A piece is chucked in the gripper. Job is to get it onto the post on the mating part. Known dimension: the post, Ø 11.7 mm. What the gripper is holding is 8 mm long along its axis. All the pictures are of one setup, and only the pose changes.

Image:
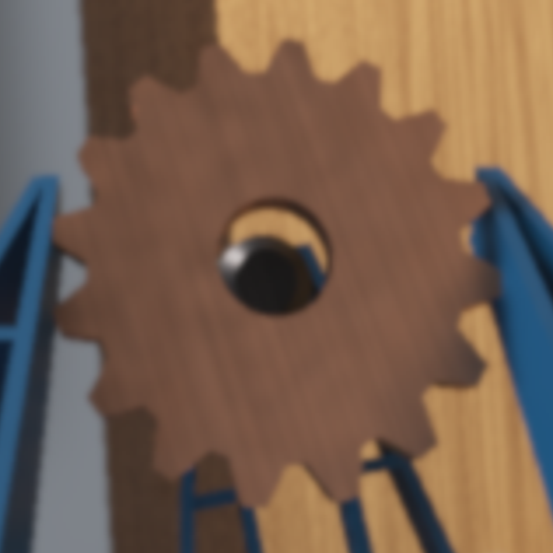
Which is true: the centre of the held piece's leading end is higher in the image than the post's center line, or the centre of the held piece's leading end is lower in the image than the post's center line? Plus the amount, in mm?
0 mm
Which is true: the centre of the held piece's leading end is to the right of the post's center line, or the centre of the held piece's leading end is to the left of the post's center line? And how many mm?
0 mm
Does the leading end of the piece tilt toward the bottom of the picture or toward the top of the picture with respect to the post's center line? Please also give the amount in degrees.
0 degrees
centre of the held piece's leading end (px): (271, 266)
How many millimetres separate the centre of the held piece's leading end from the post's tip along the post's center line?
Hard to tell from nearly end-on: probably 0 to 17 mm. A look from the side would settle it.

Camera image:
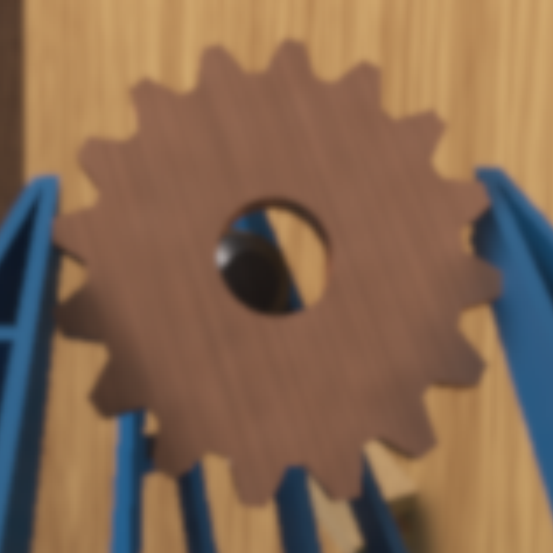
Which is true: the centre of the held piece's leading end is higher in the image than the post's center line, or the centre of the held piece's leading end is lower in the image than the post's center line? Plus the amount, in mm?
higher, 3 mm
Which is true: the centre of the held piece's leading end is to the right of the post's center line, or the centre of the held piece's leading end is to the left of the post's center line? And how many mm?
right, 1 mm
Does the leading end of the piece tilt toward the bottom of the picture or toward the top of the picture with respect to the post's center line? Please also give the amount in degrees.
down, 13 degrees
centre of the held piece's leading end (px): (271, 266)
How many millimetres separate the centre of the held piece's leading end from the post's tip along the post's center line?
Hard to tell from nearly end-on: probably 0 to 14 mm. A look from the side would settle it.

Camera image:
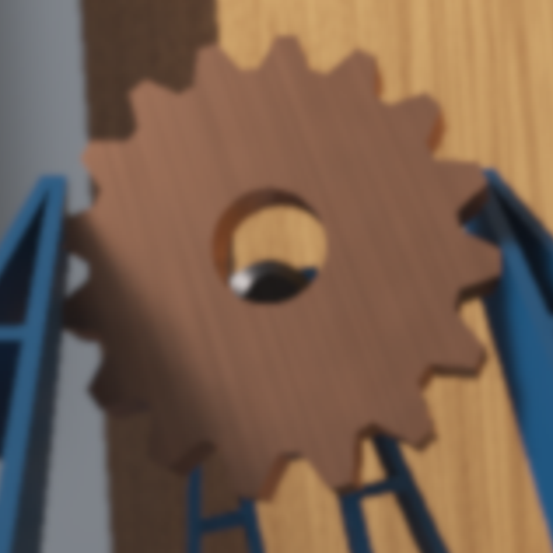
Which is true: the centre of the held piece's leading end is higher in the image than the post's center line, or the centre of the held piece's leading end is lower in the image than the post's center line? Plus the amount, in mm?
higher, 3 mm
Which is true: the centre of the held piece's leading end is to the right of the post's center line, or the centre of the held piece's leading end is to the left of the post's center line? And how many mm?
0 mm
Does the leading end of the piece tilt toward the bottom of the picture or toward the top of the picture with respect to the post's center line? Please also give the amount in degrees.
down, 5 degrees
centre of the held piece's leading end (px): (280, 262)
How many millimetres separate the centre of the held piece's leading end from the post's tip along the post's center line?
Hard to tell from nearly end-on: probably 2 to 20 mm. A look from the side would settle it.

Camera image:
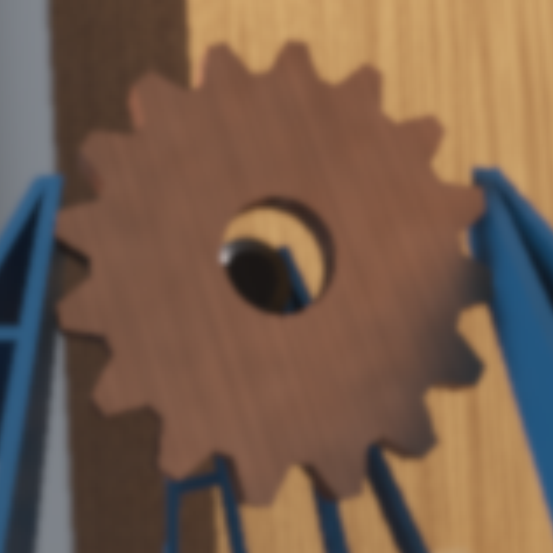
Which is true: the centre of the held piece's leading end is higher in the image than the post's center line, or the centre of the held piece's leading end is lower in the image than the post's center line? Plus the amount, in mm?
lower, 2 mm
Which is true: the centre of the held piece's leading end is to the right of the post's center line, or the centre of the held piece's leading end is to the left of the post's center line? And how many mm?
0 mm
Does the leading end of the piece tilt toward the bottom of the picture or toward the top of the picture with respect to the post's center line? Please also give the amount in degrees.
0 degrees
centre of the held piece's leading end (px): (267, 266)
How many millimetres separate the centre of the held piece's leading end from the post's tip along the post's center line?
Hard to tell from nearly end-on: probably 12 to 32 mm. A look from the side would settle it.

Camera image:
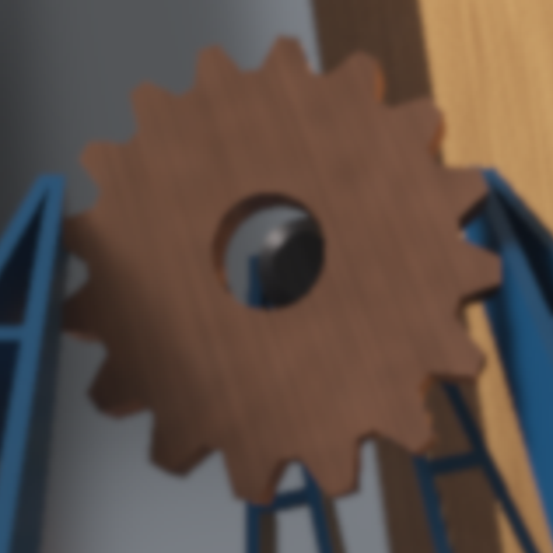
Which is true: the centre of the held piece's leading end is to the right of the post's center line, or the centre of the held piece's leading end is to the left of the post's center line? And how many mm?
left, 3 mm
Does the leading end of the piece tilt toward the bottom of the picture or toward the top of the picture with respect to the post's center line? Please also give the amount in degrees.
down, 2 degrees
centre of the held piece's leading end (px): (279, 264)
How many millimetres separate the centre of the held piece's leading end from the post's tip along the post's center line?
Hard to tell from nearly end-on: probably 0 to 7 mm. A look from the side would settle it.

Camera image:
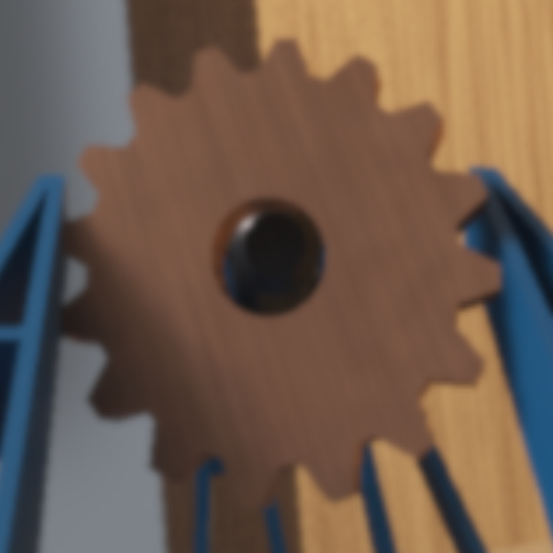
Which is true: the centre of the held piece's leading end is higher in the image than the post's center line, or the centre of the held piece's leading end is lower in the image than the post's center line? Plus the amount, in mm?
lower, 4 mm
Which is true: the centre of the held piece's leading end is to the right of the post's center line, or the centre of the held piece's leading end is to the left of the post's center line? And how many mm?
0 mm
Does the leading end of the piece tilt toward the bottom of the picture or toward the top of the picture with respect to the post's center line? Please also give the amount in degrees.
0 degrees
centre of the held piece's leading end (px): (278, 266)
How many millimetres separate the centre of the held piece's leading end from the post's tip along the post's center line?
Hard to tell from nearly end-on: probably 0 to 16 mm. A look from the side would settle it.

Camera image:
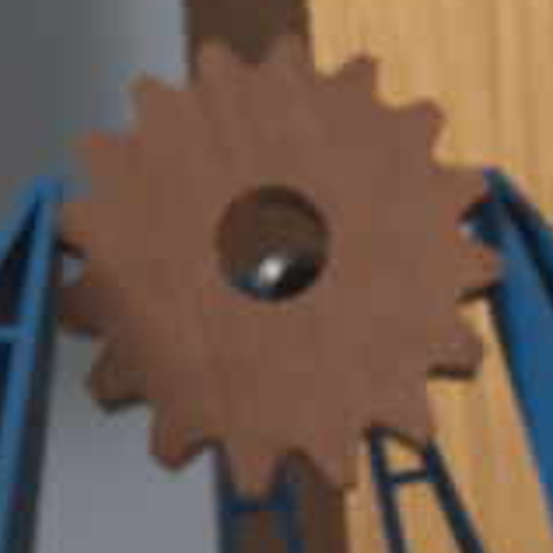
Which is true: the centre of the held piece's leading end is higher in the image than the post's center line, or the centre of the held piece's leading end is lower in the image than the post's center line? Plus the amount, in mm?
higher, 1 mm
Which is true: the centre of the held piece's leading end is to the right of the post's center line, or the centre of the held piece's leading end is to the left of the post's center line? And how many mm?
left, 3 mm
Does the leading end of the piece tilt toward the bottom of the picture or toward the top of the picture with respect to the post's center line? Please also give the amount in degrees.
down, 6 degrees
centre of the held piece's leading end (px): (274, 261)
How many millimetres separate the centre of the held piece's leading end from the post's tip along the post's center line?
Hard to tell from nearly end-on: probably 6 to 25 mm. A look from the side would settle it.

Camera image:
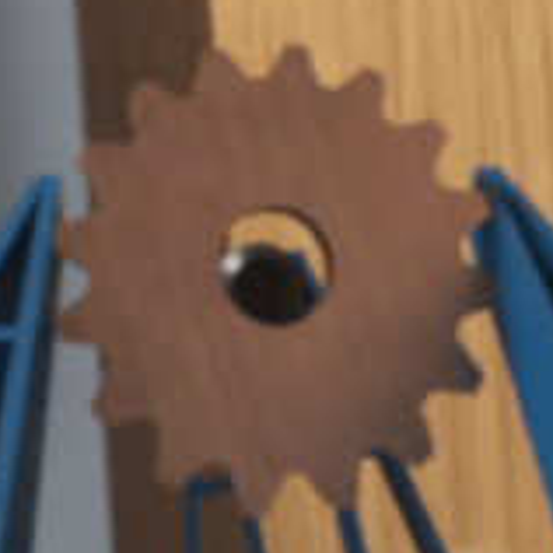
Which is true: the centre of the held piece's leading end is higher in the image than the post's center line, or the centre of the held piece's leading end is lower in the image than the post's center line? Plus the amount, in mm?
lower, 2 mm
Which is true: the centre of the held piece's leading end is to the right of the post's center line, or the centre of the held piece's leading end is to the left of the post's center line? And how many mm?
0 mm
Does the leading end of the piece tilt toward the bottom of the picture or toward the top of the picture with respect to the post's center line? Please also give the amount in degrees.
up, 5 degrees
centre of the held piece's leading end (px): (269, 269)
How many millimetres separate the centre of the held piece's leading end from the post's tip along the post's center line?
Hard to tell from nearly end-on: probably 13 to 33 mm. A look from the side would settle it.
